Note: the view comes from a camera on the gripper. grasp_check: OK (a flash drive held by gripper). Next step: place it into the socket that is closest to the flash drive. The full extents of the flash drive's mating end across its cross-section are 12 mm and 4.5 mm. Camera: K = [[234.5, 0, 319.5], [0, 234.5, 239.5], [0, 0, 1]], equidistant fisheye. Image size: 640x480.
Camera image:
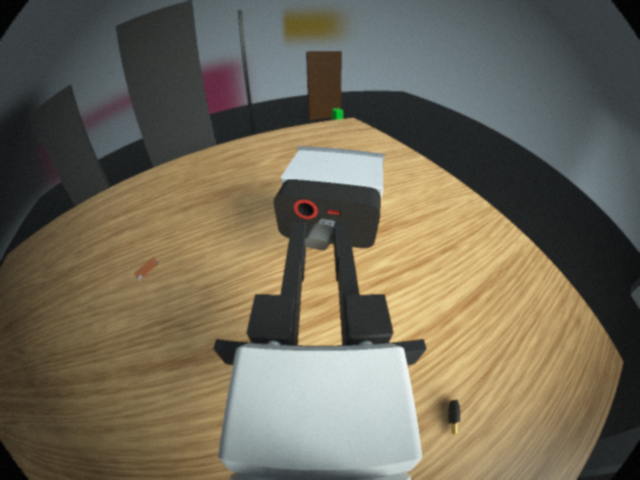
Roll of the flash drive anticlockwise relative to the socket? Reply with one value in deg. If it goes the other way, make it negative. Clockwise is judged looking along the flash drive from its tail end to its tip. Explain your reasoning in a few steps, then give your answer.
Across its tip, its midline runs from (320, 221) to (335, 223)
Matched to the socket, that would run from (320, 221) to (335, 223)
So it's rolled about 0°
Final answer: 0
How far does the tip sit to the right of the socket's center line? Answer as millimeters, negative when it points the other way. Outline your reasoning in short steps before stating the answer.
Tip at (328, 222), socket at (333, 212)
Gap along the axis ≈ 13.3 mm
Pushed straight in, it lands at (331, 211)
Its miss has a component of 2.4 px to the left
Scale that way ≈ 1.24 px/mm
Offset = 2.4 / 1.24 = 1.9 mm
Final answer: -1.9
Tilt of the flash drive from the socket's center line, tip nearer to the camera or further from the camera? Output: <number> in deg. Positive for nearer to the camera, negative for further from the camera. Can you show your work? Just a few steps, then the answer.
Tip at (328, 222)
30 mm back along its center line: (317, 241)
If it were straight, that would be at (320, 251)
The difference has a component of 7.5 px nearer to the camera
At about 0.99 px/mm, that's 7.5 / 0.99 = 7.6 mm
Its tail end leans asin(7.6 / 30) = 15° that way, so its tip points further from the camera
Final answer: -15
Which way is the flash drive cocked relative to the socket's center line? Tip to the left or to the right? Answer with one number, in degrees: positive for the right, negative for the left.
7
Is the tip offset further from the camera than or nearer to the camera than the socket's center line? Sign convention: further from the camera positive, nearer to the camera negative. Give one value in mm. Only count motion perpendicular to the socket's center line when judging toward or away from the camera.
-0.6
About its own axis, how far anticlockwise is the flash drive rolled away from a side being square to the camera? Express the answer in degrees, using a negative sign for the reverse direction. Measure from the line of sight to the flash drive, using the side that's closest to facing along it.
23
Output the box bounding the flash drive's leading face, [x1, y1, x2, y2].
[320, 218, 336, 226]
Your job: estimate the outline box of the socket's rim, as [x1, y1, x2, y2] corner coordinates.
[325, 209, 340, 216]
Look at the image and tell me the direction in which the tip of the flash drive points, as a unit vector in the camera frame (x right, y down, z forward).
[0.27, -0.48, 0.83]
